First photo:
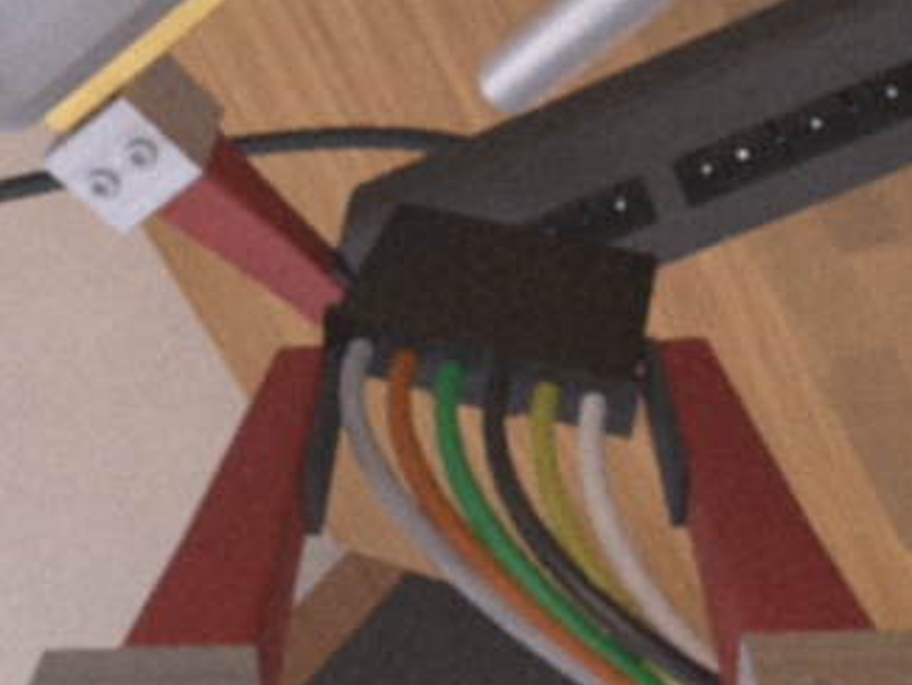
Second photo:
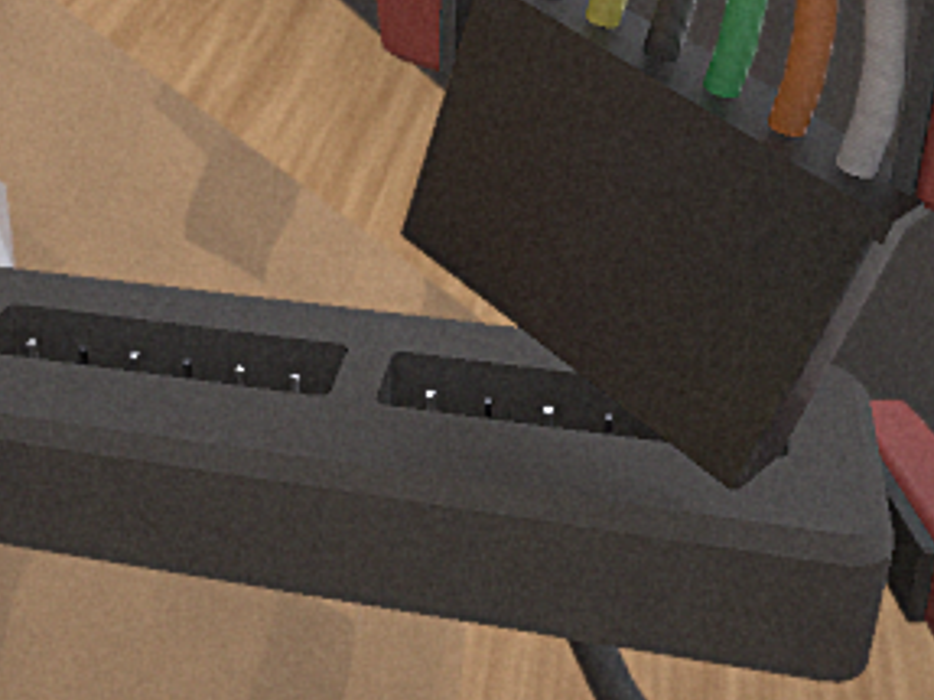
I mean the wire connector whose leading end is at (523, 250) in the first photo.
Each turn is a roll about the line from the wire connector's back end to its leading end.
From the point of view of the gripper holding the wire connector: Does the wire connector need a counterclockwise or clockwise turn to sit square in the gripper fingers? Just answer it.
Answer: counterclockwise

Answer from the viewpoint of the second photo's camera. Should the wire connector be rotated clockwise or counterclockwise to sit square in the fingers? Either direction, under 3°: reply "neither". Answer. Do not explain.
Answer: counterclockwise

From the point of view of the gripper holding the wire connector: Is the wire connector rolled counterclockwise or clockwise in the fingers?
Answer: clockwise

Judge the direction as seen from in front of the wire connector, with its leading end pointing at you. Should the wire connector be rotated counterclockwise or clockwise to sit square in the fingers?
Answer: clockwise
